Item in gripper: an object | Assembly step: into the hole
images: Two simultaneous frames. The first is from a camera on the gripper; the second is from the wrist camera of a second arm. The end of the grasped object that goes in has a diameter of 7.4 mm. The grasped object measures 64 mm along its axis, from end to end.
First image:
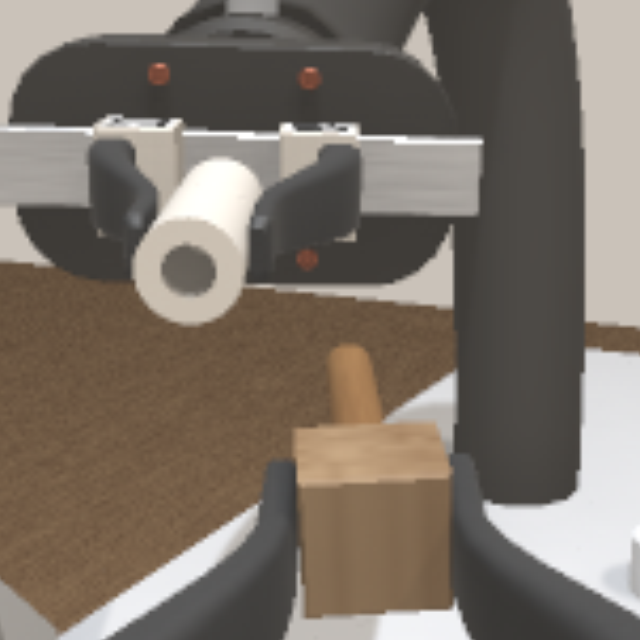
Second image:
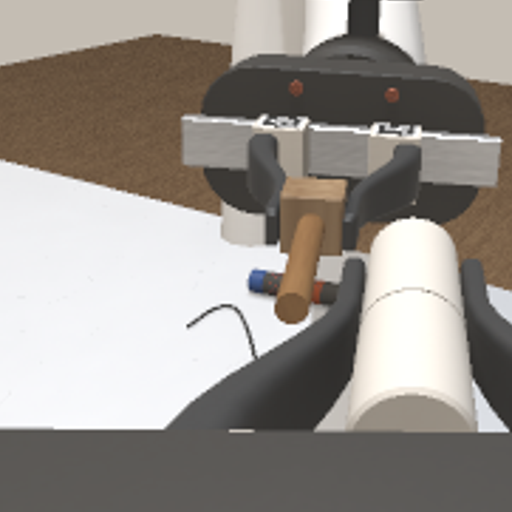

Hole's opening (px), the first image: (188, 271)
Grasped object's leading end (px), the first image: (348, 367)
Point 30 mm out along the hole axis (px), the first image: (163, 325)
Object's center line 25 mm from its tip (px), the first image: (357, 422)
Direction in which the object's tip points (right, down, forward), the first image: [-0.08, -0.33, 0.94]
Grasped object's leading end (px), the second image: (291, 308)
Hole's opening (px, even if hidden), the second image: (413, 259)
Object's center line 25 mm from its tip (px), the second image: (303, 260)
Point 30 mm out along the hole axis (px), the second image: (413, 208)
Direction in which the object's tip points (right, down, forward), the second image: [0.03, 0.35, -0.94]
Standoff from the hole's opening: 5.3 mm
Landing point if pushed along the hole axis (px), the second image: (287, 320)
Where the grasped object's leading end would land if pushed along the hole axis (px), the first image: (348, 356)

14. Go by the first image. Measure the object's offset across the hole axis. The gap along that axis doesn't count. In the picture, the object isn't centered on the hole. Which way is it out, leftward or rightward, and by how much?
Rightward, 27.2 mm

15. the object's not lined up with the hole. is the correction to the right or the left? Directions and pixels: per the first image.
to the left

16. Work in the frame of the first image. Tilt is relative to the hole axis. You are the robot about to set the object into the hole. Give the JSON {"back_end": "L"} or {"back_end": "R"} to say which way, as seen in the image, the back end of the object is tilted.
{"back_end": "R"}

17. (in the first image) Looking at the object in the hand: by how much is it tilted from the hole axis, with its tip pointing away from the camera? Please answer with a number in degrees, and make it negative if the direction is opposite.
1

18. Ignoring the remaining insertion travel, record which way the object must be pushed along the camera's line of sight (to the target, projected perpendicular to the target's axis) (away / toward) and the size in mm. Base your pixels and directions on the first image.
Toward, 9.2 mm

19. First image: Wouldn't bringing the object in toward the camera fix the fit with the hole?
Yes

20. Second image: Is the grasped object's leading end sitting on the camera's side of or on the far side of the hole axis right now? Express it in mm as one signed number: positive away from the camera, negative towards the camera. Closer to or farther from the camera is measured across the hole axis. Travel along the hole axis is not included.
18.0

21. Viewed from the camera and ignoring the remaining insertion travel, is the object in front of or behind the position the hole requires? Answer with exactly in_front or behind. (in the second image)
behind
